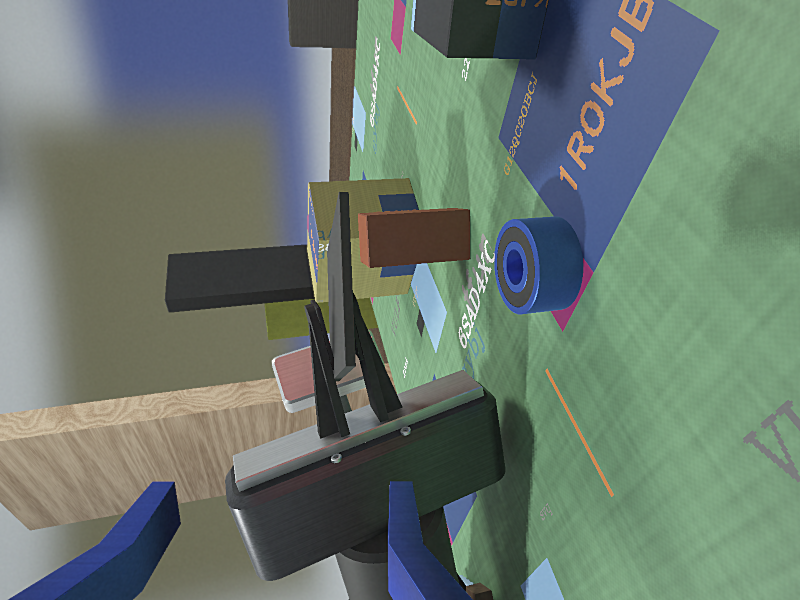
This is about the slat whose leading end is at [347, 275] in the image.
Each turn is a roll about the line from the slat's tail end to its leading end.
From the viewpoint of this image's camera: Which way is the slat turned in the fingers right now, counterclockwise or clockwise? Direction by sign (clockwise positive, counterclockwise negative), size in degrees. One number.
17
